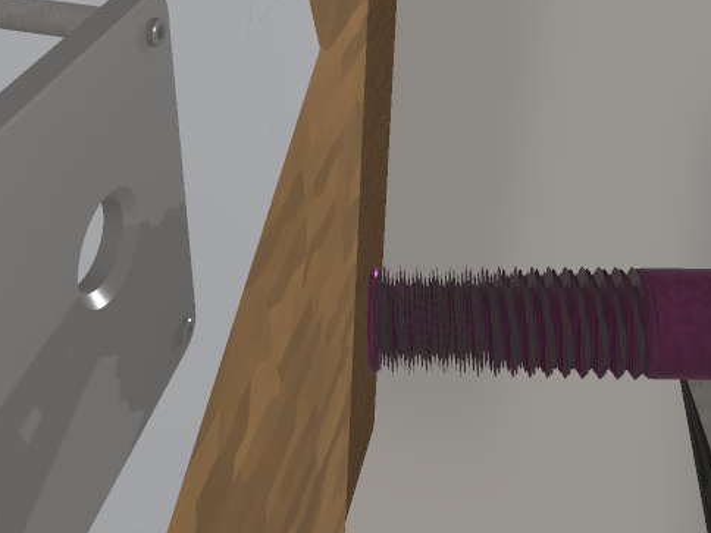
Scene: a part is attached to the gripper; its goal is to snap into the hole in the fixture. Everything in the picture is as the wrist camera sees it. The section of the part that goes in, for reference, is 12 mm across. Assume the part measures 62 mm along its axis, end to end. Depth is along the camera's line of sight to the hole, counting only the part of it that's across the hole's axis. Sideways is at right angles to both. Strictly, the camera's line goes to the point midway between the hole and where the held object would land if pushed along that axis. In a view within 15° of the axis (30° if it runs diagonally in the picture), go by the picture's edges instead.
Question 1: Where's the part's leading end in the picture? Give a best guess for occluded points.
(370, 318)
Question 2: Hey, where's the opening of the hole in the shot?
(110, 246)
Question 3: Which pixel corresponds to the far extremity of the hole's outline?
(129, 251)
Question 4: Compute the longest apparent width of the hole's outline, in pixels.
101
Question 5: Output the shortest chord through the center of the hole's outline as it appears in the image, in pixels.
41
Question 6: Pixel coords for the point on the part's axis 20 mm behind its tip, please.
(545, 321)
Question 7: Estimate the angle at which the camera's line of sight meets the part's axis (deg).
86
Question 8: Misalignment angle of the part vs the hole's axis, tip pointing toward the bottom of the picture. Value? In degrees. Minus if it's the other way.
+10
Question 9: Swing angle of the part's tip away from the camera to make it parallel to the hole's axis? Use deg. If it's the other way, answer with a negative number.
+5
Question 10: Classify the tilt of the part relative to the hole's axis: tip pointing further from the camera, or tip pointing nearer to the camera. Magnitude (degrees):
5 deg nearer
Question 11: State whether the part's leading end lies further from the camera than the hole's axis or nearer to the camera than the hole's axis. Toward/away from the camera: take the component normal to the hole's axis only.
nearer
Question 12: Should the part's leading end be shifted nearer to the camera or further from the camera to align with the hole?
further
